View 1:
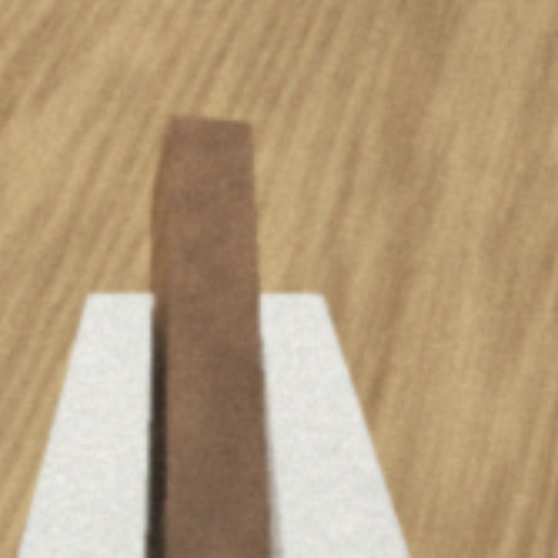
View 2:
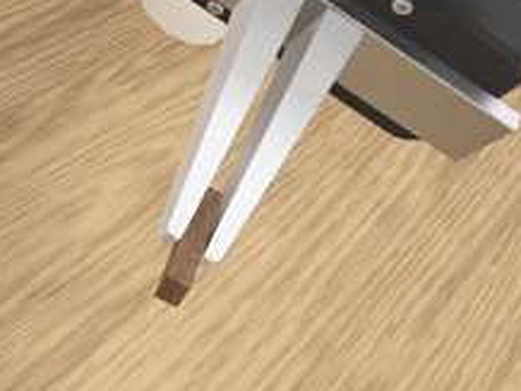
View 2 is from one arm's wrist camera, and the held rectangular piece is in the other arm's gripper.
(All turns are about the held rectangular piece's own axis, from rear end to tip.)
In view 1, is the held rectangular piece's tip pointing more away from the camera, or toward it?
away
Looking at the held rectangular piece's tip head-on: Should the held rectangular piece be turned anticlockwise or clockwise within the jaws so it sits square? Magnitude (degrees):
clockwise, 9 degrees
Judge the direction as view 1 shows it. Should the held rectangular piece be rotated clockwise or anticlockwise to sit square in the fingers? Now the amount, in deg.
anticlockwise, 9 degrees
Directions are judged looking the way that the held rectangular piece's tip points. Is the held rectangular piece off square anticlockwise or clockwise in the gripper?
clockwise
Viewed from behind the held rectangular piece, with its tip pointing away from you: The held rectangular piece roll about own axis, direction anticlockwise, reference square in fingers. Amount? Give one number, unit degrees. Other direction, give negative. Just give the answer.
-9
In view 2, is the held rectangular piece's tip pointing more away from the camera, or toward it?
toward
